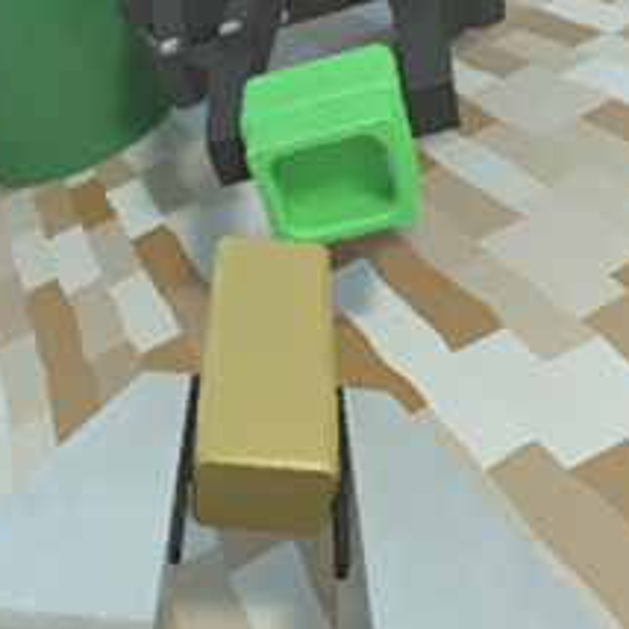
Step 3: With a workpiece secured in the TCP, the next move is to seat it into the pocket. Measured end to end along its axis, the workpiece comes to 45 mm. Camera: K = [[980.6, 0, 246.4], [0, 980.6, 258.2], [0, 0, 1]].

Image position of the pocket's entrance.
(333, 188)
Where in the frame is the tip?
(269, 272)
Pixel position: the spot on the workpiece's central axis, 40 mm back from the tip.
(263, 470)
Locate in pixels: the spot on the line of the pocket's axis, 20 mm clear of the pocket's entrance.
(337, 255)
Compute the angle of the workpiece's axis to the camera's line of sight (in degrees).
39°
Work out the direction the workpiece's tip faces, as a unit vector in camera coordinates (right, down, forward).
[0.04, -0.62, 0.78]
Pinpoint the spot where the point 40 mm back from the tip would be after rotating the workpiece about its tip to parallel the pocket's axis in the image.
(261, 466)
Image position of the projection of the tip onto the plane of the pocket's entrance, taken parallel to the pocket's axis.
(272, 184)
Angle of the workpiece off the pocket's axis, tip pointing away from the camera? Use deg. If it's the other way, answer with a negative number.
-1
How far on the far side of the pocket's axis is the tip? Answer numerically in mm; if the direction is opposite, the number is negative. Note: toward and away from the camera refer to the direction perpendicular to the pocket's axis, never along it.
-1
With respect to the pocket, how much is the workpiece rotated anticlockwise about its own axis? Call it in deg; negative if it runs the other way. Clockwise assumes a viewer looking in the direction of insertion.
-23
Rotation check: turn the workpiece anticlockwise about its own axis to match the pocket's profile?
Yes
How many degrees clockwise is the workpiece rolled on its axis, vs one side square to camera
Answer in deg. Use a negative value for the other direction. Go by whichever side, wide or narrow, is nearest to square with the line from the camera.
4
